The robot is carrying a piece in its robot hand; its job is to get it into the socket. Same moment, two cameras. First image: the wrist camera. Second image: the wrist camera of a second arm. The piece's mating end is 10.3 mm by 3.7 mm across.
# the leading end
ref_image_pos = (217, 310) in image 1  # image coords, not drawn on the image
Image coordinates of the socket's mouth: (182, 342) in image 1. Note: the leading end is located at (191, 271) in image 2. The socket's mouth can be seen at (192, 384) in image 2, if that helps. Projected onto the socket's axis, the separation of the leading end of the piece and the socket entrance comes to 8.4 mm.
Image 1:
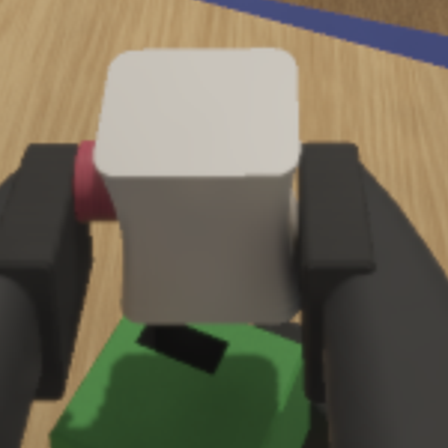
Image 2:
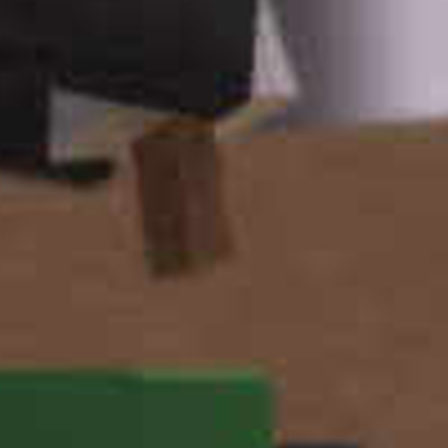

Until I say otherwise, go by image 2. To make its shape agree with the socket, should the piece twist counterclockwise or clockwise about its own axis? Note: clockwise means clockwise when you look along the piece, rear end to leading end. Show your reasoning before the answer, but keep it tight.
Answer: Across its leading end, its midline runs from (171, 274) to (210, 269)
Matched to the socket, that would run from (170, 275) to (212, 268)
So it's rolled about 23° counterclockwise
Answer: Clockwise
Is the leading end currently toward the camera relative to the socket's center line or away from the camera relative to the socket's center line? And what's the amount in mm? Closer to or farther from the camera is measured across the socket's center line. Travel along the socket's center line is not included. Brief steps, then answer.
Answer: Image 2: leading end at (191, 271), socket at (192, 384)
Image 1: leading end at (217, 310), socket at (182, 342)
Let g be the gap along the axis, d the offset away from image 2's camera, and s the offset to the right in image 2
s ≈ -0.1 mm
In image 2 it looks 8.7 mm out along the axis: 1.0 g - 0.06 d = 8.7
In image 1 it looks 4.8 mm across the axis (right is positive): -0.87 d + 0.49 s = 4.8
Solving: g = 8.4 mm, d = -5.6 mm
Answer: Toward, 5.6 mm
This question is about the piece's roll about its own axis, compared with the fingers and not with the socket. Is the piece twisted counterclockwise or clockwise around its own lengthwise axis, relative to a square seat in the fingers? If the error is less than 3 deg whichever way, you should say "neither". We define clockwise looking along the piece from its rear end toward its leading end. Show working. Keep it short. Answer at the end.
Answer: Across its leading end, its midline runs from (171, 274) to (210, 269)
Square in the fingers, that would run from (171, 274) to (210, 269)
So it's rolled about 0°
Answer: neither
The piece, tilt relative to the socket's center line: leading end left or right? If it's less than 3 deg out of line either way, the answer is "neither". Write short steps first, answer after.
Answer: Leading end at (191, 271)
10 mm back along its center line: (173, 150)
If it were straight, that would be at (191, 150)
The difference has a component of 18.5 px left
At about 11.72 px/mm, that's 18.5 / 11.72 = 1.6 mm
Its rear end leans asin(1.6 / 10) = 9° that way, so its leading end points right
Answer: Right
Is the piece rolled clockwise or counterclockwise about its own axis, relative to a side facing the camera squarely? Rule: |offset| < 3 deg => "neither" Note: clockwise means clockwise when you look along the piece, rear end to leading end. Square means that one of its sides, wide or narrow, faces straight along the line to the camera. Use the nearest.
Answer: Counterclockwise
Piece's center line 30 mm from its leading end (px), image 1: (203, 156)
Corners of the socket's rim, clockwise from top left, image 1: (153, 311), (230, 342), (214, 376), (134, 343)
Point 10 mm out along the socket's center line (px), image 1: (178, 286)
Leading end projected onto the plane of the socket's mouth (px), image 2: (190, 379)
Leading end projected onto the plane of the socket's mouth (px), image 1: (220, 357)
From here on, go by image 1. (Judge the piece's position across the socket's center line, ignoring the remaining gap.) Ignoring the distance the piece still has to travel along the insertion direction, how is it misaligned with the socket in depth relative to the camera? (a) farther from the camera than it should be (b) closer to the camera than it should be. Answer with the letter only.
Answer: b
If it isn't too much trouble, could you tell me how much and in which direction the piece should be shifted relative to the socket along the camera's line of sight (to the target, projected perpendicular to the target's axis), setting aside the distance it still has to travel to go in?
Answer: 2.7 mm away from the camera
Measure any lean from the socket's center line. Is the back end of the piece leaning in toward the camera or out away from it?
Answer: toward
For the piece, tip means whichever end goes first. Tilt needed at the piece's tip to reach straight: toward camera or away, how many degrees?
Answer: Toward, 9°
